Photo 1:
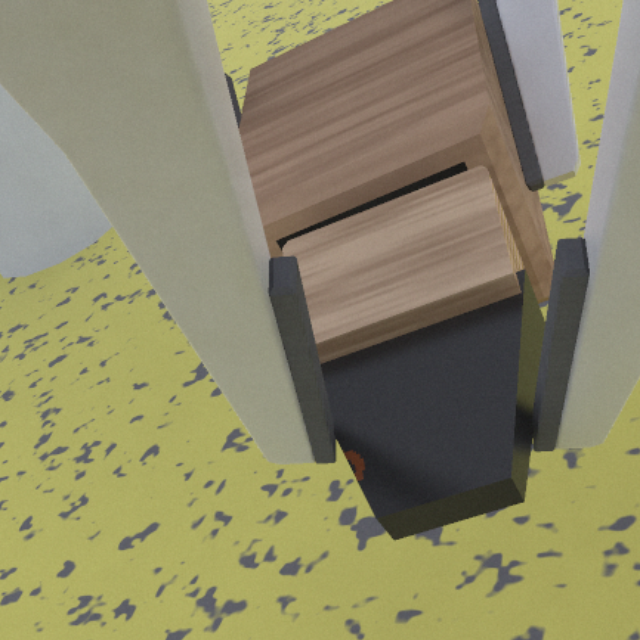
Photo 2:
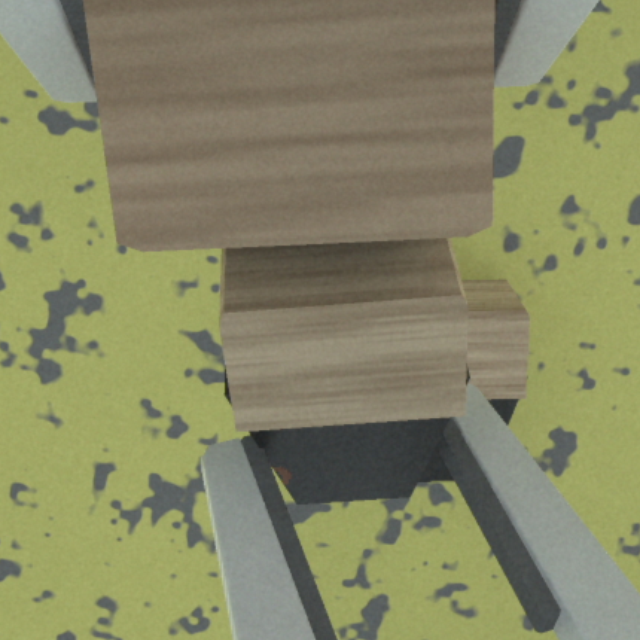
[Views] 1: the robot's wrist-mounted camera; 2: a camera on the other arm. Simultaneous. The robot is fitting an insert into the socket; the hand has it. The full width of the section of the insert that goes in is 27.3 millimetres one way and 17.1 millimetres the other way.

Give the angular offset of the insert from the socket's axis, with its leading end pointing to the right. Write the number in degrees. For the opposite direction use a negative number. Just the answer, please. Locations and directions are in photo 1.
-6

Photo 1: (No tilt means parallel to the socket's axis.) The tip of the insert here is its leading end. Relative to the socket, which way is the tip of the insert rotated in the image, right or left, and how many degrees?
Left, 6 degrees

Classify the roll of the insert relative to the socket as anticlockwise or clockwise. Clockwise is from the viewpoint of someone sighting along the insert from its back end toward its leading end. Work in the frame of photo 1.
clockwise

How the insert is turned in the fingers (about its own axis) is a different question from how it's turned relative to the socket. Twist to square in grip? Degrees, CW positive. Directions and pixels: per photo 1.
+18°

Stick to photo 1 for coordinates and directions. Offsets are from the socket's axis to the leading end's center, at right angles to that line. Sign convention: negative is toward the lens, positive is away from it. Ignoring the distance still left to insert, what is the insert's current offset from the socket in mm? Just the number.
-4

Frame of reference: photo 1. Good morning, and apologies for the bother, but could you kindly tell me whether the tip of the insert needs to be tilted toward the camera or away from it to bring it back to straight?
Away

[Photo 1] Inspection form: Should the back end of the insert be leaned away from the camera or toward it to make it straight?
The back end should be leaned 12° toward the camera.
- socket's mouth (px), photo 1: (393, 254)
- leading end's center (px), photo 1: (404, 248)
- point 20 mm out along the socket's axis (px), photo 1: (395, 342)
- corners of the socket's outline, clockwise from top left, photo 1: (275, 240), (464, 161), (508, 268), (332, 335)
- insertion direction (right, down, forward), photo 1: [-0.01, -0.73, 0.68]
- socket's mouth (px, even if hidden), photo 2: (308, 203)
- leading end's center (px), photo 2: (336, 256)
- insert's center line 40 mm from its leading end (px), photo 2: (351, 480)
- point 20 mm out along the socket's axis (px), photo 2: (317, 351)
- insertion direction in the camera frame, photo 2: [-0.08, -0.93, -0.36]
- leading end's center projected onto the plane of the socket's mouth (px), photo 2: (334, 213)
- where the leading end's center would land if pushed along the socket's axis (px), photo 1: (403, 226)
